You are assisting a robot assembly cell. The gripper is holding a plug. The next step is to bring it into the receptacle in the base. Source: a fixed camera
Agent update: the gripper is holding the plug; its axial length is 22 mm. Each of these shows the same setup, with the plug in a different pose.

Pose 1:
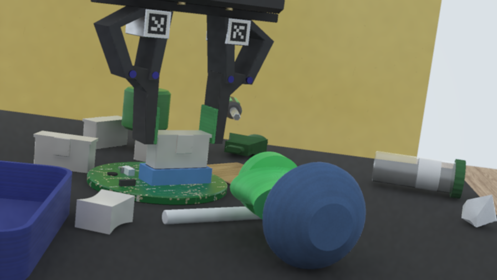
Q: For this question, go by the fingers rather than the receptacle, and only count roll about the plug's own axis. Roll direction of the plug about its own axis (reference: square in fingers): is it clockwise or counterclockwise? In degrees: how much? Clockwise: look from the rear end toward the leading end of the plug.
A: 0°
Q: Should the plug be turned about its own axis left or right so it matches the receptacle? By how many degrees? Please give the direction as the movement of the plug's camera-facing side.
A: 0°
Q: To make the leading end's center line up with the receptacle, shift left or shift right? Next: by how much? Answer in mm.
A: 0 mm
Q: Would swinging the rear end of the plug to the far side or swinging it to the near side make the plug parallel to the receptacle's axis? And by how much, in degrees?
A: 0°
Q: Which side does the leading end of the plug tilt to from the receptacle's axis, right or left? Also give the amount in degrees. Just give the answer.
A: 0°
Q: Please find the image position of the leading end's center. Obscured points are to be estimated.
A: [176, 165]
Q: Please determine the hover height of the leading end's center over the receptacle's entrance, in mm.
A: 0 mm

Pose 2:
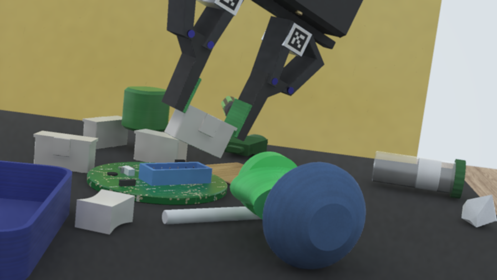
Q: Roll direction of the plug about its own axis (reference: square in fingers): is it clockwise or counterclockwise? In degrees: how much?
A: 0°
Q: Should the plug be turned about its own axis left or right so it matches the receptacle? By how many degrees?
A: right, 1°
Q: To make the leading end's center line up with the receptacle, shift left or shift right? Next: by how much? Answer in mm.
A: left, 9 mm
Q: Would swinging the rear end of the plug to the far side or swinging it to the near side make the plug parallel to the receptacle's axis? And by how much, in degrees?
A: near side, 8°
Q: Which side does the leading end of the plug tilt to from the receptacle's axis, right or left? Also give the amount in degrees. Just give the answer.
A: left, 20°
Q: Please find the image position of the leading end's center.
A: [192, 145]
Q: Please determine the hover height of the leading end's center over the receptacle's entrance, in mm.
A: 17 mm

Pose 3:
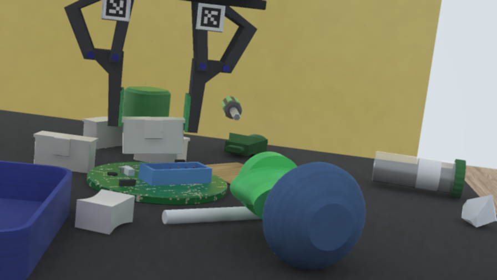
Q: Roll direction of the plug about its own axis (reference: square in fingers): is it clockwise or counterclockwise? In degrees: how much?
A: 0°
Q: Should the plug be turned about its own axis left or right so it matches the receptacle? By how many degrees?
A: right, 24°
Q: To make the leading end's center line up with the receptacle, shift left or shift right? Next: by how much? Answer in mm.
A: right, 16 mm
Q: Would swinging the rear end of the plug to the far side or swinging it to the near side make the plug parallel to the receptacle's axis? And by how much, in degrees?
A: near side, 2°
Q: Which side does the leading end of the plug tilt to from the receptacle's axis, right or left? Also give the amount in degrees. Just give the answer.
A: right, 4°
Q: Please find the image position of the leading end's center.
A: [152, 152]
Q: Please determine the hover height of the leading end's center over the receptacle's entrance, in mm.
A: 8 mm

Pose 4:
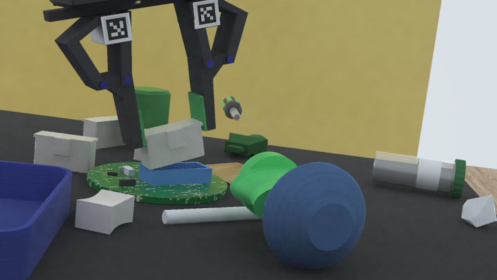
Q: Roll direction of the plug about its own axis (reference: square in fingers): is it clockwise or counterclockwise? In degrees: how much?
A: 0°
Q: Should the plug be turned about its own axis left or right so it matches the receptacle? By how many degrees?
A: right, 3°
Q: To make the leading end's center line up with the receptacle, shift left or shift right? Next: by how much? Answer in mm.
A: right, 2 mm
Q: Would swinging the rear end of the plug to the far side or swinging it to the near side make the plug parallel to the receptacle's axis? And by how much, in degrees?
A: far side, 7°
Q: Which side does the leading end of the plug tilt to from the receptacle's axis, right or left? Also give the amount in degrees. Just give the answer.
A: right, 12°
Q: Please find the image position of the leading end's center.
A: [173, 160]
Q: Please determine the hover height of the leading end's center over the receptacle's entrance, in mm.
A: 5 mm

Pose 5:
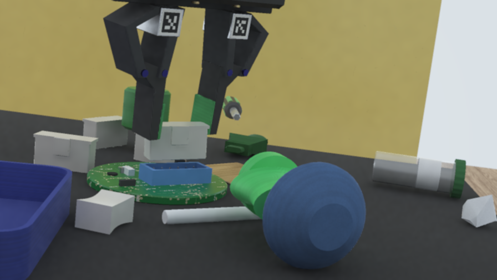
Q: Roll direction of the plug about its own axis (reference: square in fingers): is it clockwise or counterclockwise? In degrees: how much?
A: clockwise, 22°
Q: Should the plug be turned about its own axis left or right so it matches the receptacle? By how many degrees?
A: right, 10°
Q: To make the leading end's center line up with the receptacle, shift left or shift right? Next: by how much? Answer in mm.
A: right, 1 mm
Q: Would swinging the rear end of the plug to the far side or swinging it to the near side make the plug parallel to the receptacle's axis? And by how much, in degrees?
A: far side, 1°
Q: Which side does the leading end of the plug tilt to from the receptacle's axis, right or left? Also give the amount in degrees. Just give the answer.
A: right, 3°
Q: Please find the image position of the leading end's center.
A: [175, 157]
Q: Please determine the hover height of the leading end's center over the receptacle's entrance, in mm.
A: 5 mm

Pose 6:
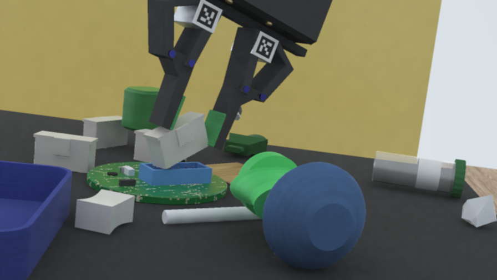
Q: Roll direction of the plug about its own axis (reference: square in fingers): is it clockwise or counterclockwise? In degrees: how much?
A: counterclockwise, 13°
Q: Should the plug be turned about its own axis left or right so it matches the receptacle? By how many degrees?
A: left, 12°
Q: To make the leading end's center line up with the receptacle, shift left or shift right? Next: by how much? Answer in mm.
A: left, 3 mm
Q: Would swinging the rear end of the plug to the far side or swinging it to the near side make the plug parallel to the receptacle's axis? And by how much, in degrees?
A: far side, 12°
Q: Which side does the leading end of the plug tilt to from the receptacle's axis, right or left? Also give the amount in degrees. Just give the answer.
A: right, 17°
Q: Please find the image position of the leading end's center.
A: [181, 155]
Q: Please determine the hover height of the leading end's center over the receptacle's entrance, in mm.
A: 7 mm

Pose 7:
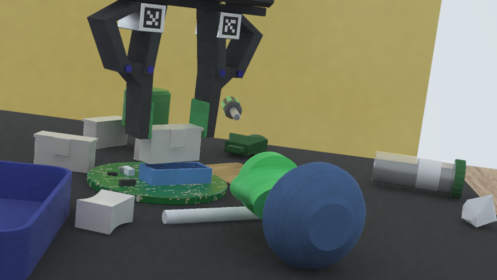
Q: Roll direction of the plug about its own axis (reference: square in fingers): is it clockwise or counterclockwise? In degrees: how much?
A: 0°
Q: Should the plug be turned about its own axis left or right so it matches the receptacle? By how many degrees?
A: left, 5°
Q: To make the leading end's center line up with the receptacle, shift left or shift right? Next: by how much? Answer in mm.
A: right, 5 mm
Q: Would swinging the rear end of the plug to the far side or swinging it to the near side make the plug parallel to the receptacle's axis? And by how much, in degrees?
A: far side, 1°
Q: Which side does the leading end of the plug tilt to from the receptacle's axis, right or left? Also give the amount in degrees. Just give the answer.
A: right, 1°
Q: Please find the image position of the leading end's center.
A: [169, 160]
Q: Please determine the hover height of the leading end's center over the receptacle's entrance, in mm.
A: 3 mm

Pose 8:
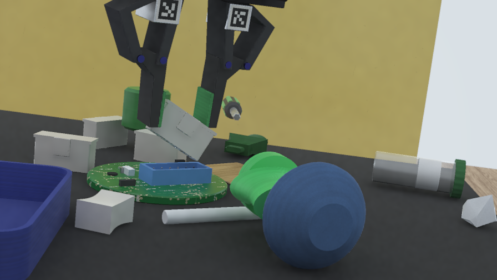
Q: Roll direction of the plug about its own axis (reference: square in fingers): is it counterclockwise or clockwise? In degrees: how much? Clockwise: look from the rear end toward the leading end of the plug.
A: clockwise, 15°
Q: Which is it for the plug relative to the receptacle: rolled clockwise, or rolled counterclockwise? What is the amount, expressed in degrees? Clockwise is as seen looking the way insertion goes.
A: clockwise, 14°
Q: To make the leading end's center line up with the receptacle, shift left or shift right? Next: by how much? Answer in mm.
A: right, 5 mm
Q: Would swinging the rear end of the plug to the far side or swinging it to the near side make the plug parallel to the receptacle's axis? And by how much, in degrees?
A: near side, 15°
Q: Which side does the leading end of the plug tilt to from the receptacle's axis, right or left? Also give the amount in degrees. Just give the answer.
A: left, 28°
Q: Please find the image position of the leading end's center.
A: [171, 144]
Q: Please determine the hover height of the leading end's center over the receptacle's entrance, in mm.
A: 14 mm
